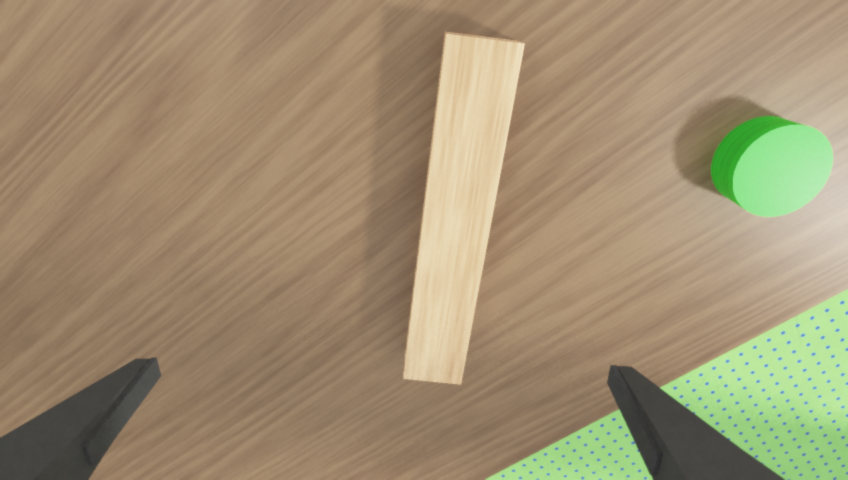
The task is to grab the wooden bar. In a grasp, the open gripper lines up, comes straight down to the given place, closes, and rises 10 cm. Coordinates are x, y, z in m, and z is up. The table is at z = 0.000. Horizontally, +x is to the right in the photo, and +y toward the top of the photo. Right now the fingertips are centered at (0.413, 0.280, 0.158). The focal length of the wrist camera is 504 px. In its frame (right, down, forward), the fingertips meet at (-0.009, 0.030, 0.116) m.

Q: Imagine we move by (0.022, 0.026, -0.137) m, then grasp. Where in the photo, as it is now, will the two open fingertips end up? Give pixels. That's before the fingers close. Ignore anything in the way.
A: (341, 125) and (568, 128)

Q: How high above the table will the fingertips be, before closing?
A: 0.021 m

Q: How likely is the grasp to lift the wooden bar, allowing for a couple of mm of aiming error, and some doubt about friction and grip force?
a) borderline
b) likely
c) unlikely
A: a

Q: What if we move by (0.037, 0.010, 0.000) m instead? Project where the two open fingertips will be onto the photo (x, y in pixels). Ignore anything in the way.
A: (315, 334) and (784, 341)

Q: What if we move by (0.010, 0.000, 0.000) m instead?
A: (203, 366) and (652, 373)
